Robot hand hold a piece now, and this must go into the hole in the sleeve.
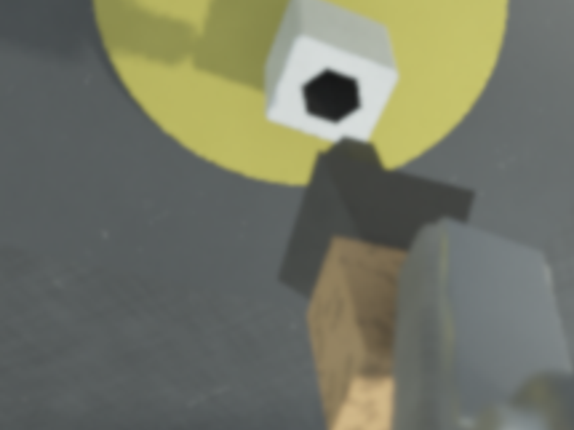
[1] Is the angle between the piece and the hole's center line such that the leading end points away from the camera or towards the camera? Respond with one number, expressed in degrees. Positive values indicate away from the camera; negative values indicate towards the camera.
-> 11.5

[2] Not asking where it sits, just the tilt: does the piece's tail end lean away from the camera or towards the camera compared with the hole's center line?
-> Towards

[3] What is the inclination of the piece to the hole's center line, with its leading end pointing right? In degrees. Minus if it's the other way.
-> -5.3

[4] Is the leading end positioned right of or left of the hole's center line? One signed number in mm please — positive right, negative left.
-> 2

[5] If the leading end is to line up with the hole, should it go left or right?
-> Left

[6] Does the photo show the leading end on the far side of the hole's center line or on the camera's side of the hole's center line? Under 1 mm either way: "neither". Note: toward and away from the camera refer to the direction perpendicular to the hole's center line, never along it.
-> neither

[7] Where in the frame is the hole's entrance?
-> (331, 96)

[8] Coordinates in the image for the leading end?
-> (349, 162)

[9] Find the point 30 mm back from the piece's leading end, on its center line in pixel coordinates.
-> (382, 251)

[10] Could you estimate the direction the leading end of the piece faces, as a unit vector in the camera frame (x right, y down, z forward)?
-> [-0.25, -0.56, 0.79]

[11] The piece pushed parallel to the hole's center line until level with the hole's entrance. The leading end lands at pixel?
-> (341, 97)

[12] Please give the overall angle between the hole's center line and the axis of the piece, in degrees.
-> 12.6°
